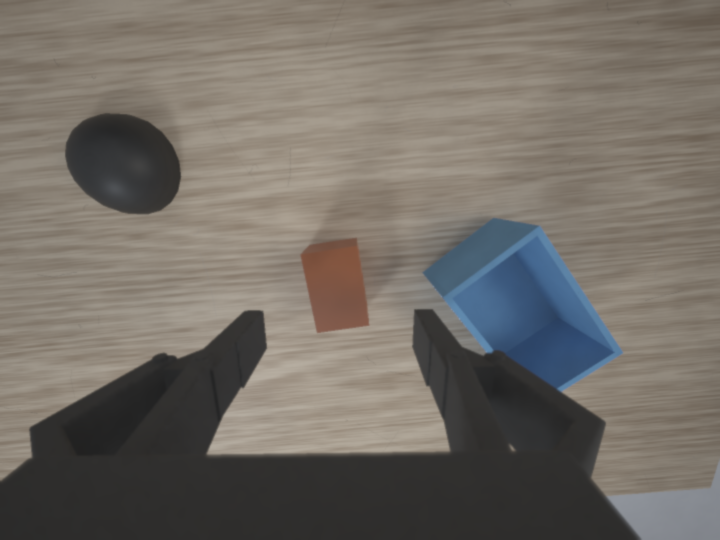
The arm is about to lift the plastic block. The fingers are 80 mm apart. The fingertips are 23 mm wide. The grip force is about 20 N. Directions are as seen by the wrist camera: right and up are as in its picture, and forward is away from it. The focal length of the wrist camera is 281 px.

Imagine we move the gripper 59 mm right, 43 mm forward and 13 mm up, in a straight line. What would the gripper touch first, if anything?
The tray
